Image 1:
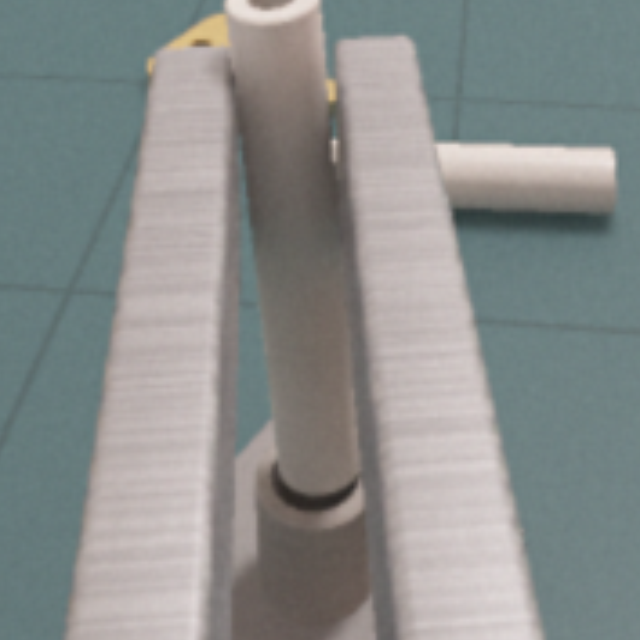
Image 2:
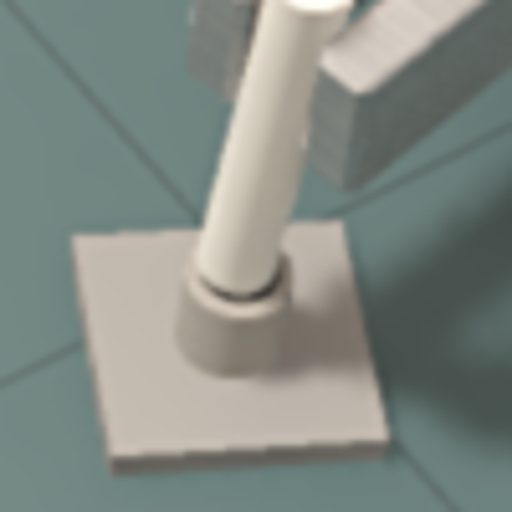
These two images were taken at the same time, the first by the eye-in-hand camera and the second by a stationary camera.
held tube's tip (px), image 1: [320, 457]
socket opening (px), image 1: [315, 473]
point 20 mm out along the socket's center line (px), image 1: [310, 312]
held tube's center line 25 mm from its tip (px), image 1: [299, 255]
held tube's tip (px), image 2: [235, 262]
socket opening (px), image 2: [240, 272]
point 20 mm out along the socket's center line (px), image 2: [260, 165]
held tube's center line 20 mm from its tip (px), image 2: [263, 161]
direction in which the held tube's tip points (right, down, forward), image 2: [-0.06, 0.56, 0.83]
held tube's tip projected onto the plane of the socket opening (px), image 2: [234, 270]
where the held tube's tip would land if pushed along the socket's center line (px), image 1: [321, 470]
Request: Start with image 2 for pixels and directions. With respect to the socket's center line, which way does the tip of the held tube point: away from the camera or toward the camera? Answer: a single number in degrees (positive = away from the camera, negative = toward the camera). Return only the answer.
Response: 2
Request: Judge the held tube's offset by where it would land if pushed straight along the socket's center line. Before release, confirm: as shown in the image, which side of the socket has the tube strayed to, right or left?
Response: Left
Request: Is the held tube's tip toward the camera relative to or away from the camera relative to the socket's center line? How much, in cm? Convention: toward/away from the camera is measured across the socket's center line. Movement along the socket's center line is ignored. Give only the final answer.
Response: 0.0 cm
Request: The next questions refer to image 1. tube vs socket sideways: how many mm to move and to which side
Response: 1 mm, left
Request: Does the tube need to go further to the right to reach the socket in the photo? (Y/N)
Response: N
